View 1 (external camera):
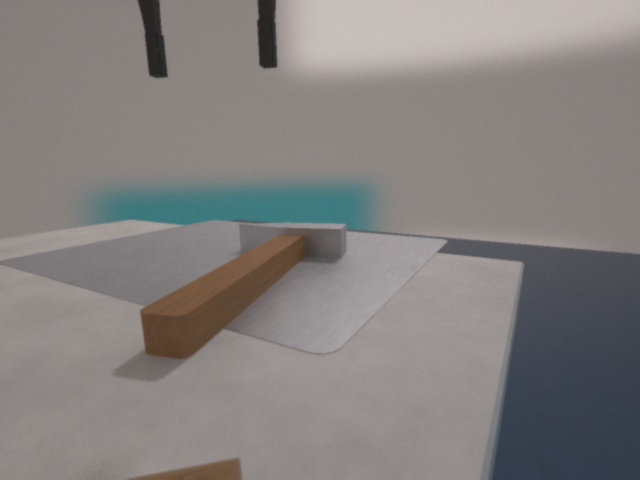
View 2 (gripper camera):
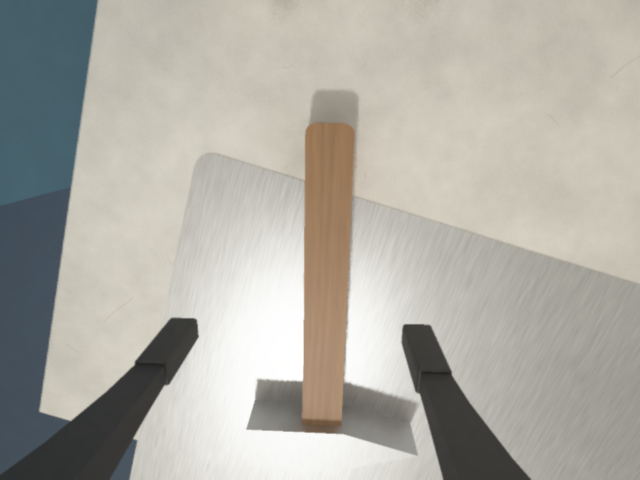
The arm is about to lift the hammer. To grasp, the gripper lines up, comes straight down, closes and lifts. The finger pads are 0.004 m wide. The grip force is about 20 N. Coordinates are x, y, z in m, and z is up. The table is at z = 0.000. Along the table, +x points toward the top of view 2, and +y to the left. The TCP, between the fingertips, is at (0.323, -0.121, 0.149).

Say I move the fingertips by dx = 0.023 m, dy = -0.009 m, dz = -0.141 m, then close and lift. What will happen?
It swings in the fingers, since they grip too far from its center of mass.

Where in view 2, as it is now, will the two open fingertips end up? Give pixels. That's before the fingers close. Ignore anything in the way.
(283, 182) and (382, 183)

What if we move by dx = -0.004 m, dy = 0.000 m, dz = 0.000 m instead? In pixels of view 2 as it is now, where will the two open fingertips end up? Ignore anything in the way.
(199, 338) and (400, 344)

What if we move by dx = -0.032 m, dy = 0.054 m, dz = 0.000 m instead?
(48, 410) and (231, 417)
